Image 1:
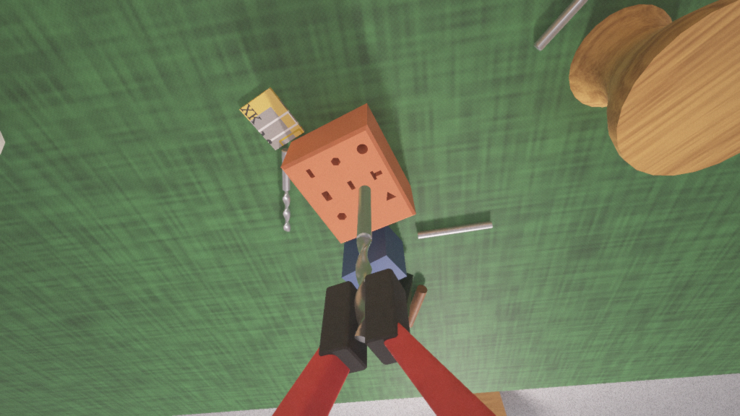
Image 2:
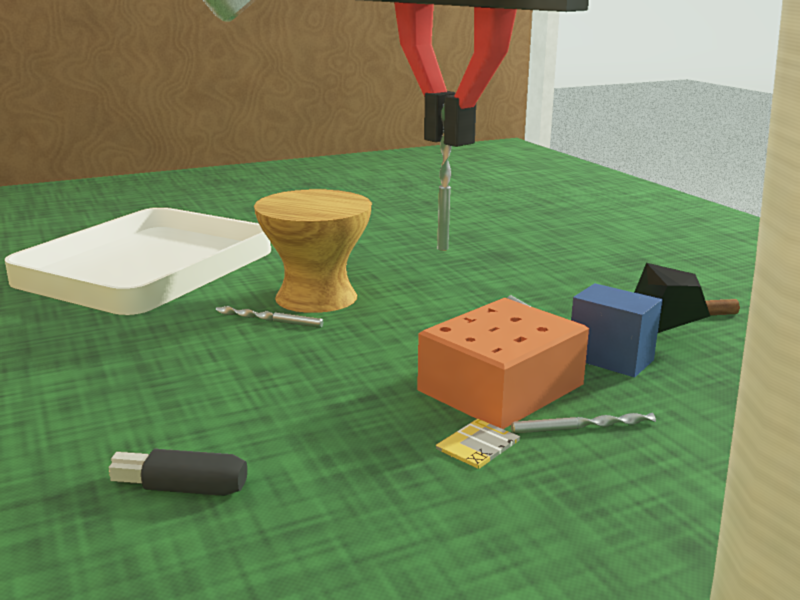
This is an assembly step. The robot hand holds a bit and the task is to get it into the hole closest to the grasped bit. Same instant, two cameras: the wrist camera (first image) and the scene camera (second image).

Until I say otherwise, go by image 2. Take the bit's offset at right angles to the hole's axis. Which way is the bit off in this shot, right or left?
It's off to the left.
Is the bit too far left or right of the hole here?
left
